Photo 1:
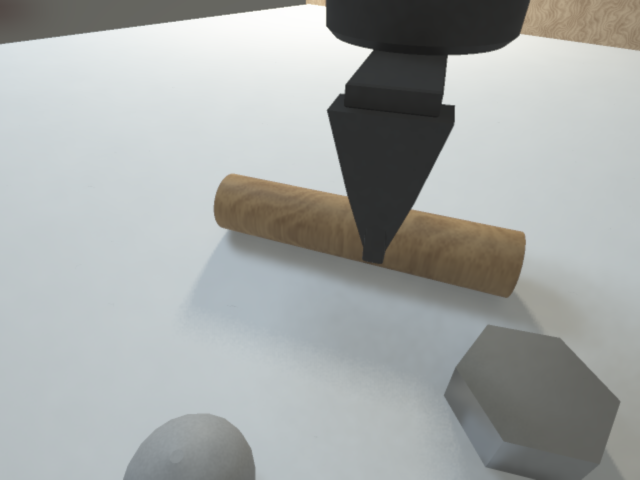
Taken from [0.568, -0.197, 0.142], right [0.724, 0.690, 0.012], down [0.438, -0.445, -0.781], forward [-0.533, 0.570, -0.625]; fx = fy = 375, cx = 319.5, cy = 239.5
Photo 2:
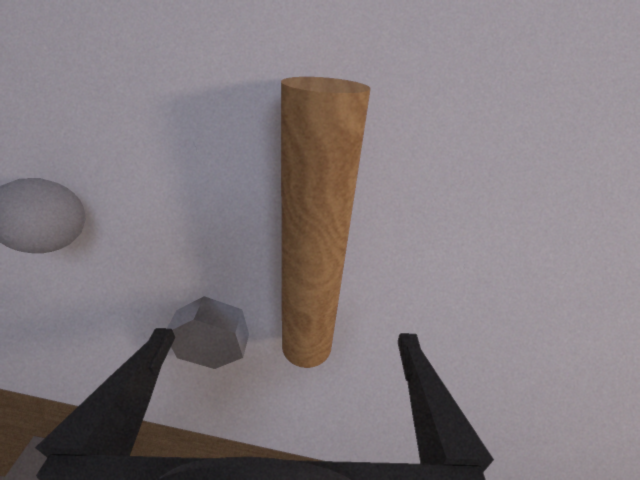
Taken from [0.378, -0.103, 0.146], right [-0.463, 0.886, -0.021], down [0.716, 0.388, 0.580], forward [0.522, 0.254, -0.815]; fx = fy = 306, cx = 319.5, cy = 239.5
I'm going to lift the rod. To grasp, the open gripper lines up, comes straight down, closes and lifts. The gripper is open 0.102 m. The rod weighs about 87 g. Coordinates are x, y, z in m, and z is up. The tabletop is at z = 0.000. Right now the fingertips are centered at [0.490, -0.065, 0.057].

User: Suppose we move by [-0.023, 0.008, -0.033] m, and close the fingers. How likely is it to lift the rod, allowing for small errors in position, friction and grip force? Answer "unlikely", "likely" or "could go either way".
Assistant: could go either way

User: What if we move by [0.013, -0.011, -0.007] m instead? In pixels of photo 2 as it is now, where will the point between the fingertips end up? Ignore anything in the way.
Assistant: [255, 331]

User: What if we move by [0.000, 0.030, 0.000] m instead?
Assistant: [342, 354]

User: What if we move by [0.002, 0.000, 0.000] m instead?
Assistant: [283, 337]
